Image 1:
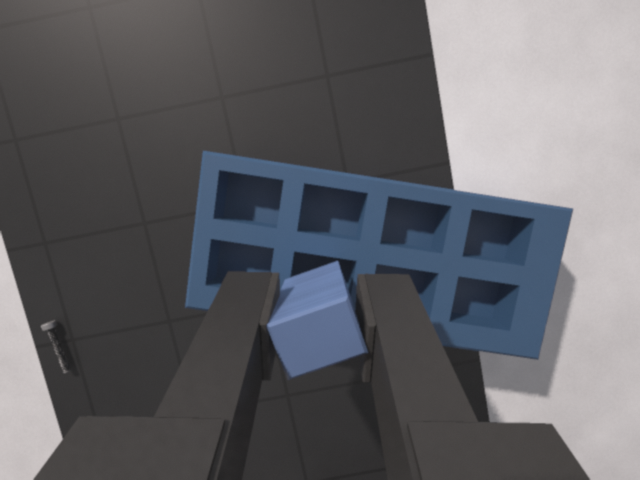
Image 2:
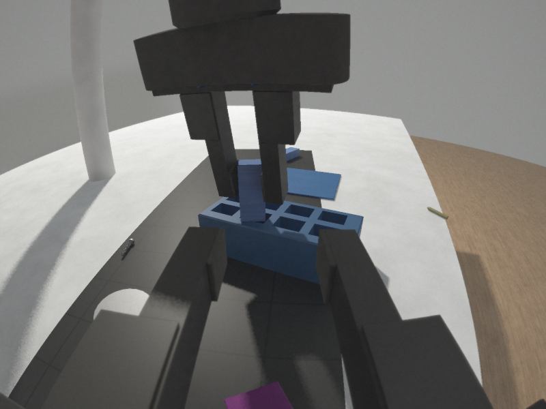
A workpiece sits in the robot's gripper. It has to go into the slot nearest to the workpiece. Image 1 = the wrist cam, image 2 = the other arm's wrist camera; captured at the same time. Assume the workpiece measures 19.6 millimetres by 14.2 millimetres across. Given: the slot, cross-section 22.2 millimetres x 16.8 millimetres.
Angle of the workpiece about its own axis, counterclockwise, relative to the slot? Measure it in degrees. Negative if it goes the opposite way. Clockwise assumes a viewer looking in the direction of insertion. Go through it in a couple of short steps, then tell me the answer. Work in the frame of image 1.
Across its tip, its midline runs from (294, 296) to (342, 279)
Matched to the slot, that would run from (292, 284) to (343, 292)
So it's rolled about 28° counterclockwise
So: 28

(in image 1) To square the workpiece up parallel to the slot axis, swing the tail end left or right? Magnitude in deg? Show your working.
Tip at (318, 288)
30 mm back along its center line: (317, 315)
If it were straight, that would be at (317, 315)
The difference has a component of 0.0 px left
At about 3.67 px/mm, that's 0.0 / 3.67 = 0.0 mm
Its tail end leans asin(0.0 / 30) = 0° that way
So: 0 degrees

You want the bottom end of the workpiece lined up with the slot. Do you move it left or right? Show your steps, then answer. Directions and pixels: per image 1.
Tip at (318, 288), slot at (321, 279)
Gap along the axis ≈ 0.1 mm
Pushed straight in, it lands at (318, 288)
Its miss has a component of 3.5 px left
Scale that way ≈ 2.83 px/mm
Offset = 3.5 / 2.83 = 1.2 mm
So: Right

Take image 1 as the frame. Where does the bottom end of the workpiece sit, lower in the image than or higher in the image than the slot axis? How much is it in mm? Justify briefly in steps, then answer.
Tip at (318, 288), slot at (321, 279)
Gap along the axis ≈ 0.1 mm
Pushed straight in, it lands at (318, 288)
Its miss has a component of 8.9 px down in the image
Scale that way ≈ 2.77 px/mm
Offset = 8.9 / 2.77 = 3.2 mm
So: Lower, 3.2 mm

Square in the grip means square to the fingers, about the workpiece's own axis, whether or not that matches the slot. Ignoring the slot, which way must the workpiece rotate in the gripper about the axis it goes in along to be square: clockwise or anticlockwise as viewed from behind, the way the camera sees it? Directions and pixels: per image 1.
clockwise

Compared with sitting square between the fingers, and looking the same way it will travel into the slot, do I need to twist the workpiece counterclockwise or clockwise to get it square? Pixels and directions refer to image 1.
clockwise

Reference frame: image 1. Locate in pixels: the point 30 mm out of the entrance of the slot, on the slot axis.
(322, 303)

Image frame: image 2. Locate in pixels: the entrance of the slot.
(255, 216)

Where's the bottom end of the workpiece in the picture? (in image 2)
(253, 217)

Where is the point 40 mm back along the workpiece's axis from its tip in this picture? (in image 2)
(251, 170)

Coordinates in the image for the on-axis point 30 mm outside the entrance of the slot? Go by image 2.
(254, 182)

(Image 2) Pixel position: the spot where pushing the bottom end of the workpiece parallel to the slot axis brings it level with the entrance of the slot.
(253, 217)

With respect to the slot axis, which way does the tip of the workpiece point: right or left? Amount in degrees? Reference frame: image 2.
0 degrees
